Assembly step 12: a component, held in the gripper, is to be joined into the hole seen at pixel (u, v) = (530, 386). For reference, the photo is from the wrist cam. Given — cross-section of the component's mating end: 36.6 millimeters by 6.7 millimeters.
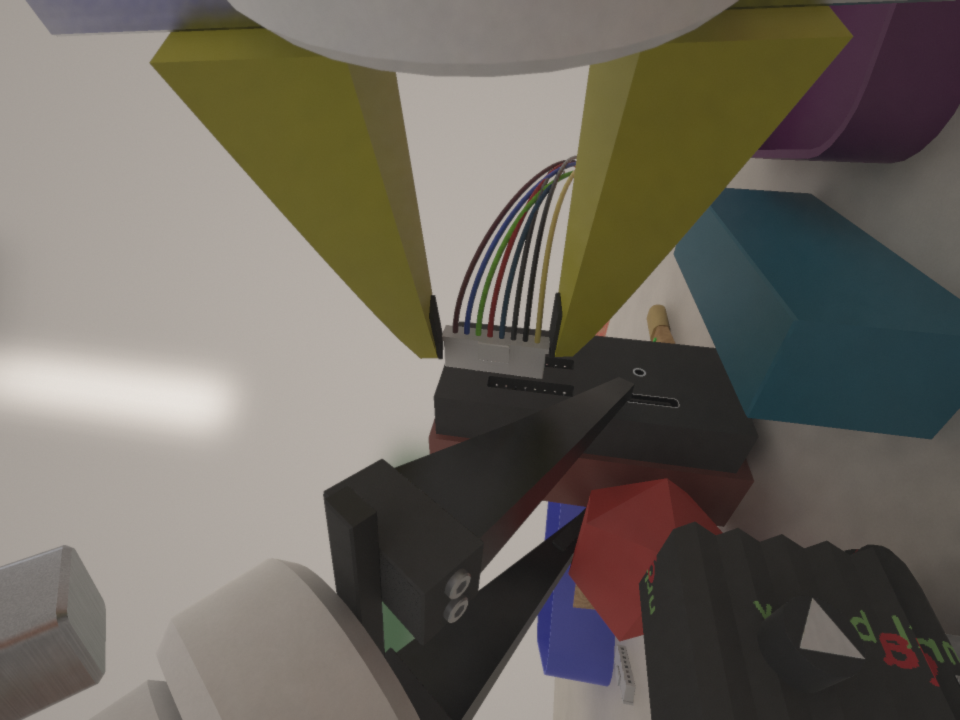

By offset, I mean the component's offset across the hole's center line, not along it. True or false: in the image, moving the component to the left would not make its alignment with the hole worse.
False
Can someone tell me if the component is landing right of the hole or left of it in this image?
It's landing left of it.
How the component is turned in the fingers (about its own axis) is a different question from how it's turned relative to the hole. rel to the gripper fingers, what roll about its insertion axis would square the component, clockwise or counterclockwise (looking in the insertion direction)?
counterclockwise
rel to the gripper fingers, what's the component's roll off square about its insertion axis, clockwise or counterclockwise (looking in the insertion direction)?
clockwise
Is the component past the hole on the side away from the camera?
No
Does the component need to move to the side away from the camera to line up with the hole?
Yes
